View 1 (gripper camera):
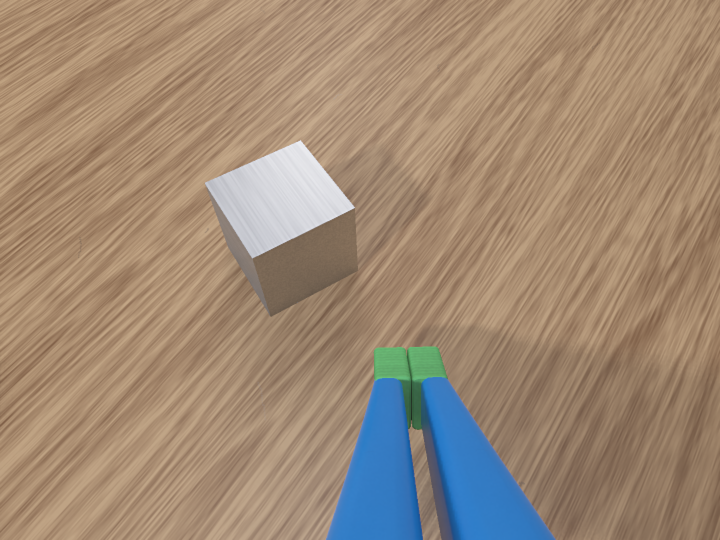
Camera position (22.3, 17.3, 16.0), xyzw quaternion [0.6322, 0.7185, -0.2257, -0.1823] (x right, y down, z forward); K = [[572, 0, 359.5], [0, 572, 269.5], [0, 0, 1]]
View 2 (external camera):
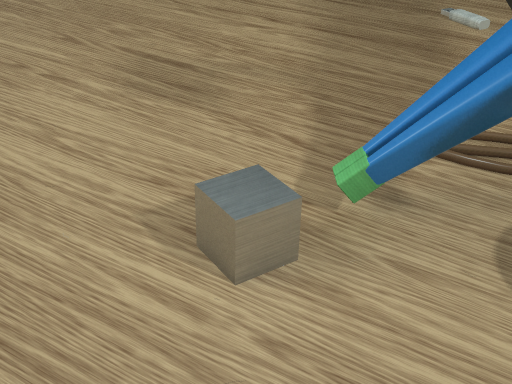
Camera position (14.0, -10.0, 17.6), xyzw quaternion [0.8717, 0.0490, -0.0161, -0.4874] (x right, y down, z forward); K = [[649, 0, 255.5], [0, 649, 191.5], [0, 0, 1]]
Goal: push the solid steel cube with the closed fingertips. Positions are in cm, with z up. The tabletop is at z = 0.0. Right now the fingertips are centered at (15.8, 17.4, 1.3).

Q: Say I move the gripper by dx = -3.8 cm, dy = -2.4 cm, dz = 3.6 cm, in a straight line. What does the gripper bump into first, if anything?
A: Nothing

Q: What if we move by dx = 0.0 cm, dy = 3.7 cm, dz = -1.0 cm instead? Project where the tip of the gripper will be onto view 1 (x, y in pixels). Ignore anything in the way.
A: (535, 400)

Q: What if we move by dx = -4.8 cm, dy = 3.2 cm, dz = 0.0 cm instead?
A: (521, 243)
